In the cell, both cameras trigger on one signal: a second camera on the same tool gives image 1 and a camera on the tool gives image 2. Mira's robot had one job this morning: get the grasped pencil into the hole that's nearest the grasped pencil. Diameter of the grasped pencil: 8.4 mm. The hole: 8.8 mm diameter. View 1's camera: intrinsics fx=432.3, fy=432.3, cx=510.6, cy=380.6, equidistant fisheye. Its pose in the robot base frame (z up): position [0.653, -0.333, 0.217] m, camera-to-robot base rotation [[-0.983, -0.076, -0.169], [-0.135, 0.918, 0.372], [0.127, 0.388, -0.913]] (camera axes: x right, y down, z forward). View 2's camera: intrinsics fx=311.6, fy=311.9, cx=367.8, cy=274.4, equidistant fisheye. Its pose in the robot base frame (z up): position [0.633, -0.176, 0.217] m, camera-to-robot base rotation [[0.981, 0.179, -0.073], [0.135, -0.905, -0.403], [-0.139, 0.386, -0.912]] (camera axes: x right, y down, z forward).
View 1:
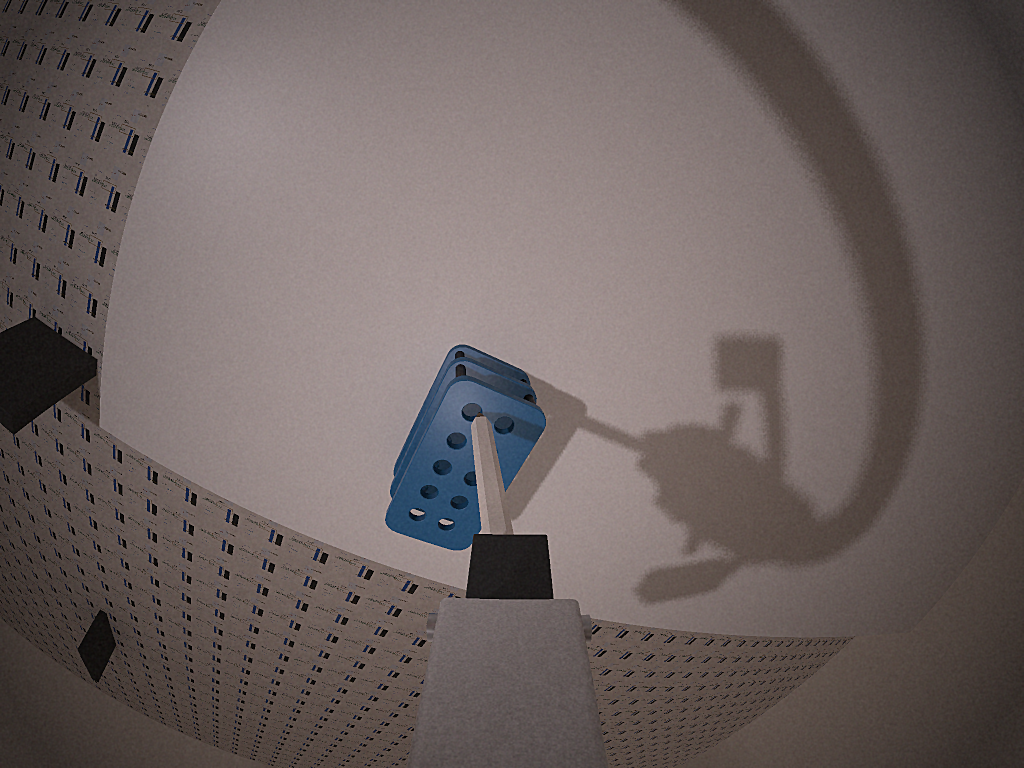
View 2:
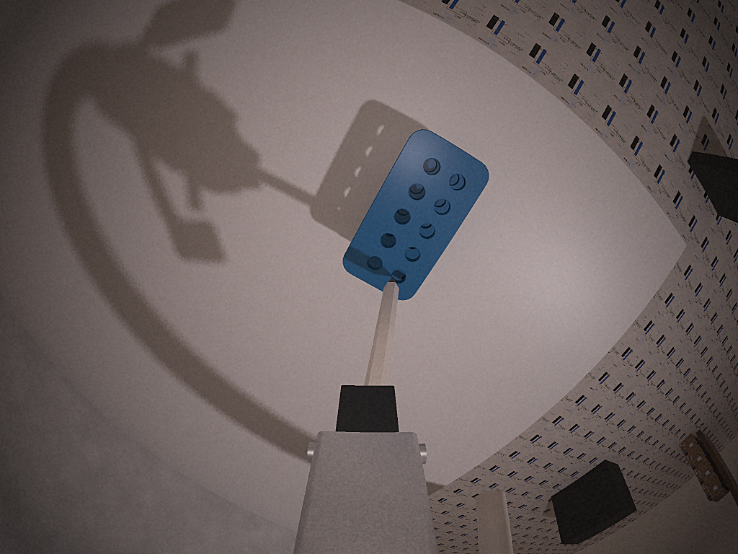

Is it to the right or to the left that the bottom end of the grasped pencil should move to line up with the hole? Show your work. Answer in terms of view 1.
Leading end at (479, 412), hole at (472, 412)
Gap along the axis ≈ 1.5 mm
Pushed straight in, it lands at (479, 411)
Its miss has a component of 7.2 px to the right
Scale that way ≈ 2.28 px/mm
Offset = 7.2 / 2.28 = 3.2 mm
Final answer: Left

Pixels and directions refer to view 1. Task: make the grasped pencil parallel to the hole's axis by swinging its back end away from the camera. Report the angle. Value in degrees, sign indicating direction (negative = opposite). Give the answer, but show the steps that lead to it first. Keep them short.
If it were straight, the grasped pencil would be seen about 27° from end-on
It's seen about 24° from end-on
Its back end leans 27 - 24 = 3° nearer to the camera, so its leading end points further from the camera
Final answer: 3
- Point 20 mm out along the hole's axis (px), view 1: (474, 435)
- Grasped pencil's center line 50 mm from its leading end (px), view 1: (488, 473)
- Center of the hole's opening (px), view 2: (398, 276)
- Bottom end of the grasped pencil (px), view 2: (392, 278)
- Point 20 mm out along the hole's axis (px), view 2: (396, 291)
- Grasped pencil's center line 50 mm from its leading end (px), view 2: (385, 328)
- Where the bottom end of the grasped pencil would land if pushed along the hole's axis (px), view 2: (393, 277)
